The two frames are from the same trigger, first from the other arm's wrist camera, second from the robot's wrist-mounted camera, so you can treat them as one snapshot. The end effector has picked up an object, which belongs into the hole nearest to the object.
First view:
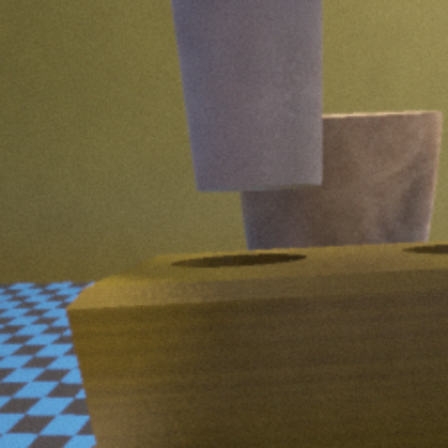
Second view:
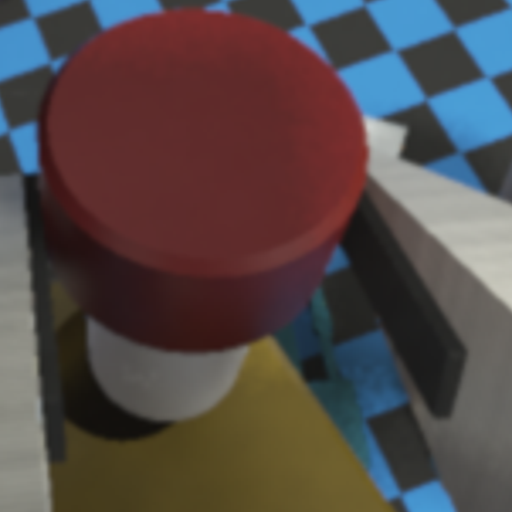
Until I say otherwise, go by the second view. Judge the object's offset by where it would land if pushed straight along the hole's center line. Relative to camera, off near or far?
Near
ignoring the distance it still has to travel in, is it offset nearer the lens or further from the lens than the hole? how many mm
nearer the lens, 0.8 mm
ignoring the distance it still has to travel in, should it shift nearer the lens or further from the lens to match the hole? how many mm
further from the lens, 0.8 mm
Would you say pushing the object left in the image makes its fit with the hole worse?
No
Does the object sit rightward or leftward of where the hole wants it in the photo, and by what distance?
Rightward, 5.1 mm
